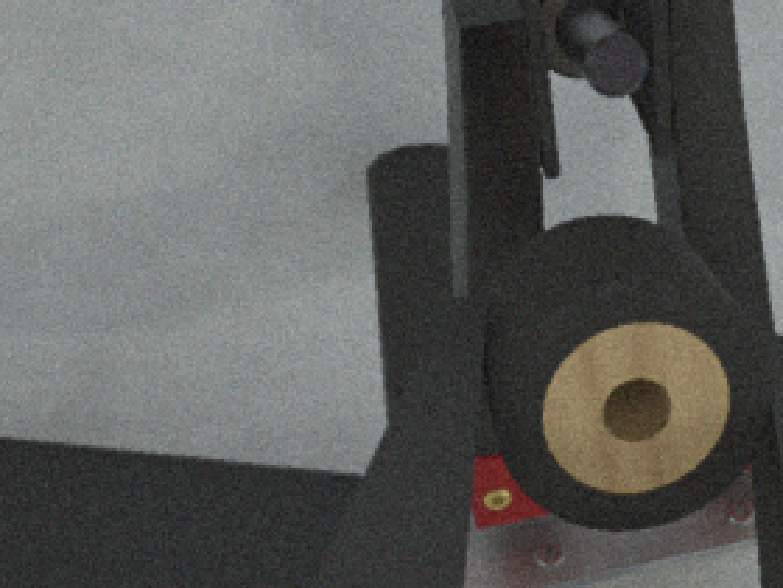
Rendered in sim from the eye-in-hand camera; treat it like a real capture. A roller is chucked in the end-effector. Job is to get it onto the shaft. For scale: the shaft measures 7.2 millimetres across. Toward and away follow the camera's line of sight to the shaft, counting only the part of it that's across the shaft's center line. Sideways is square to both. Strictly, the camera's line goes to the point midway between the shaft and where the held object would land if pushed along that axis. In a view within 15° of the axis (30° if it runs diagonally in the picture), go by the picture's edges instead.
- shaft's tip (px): (617, 67)
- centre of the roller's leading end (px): (599, 331)
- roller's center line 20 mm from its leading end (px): (634, 405)
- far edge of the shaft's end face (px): (629, 89)
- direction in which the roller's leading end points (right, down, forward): [-0.18, -0.43, 0.88]
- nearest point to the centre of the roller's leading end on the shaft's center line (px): (621, 71)
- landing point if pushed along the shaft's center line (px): (596, 323)

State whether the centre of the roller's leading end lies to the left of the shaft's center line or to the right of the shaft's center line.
left

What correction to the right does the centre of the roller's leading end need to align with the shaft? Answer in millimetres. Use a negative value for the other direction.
17.4

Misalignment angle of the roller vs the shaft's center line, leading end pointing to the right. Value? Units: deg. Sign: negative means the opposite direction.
-1

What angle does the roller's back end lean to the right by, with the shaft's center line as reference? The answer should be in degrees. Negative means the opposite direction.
1

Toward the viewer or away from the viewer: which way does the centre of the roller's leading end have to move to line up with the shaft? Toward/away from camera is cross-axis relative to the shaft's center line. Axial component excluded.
toward

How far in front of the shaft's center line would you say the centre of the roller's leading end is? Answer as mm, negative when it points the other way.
-25.8

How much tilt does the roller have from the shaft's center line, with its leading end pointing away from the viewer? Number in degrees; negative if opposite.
-1
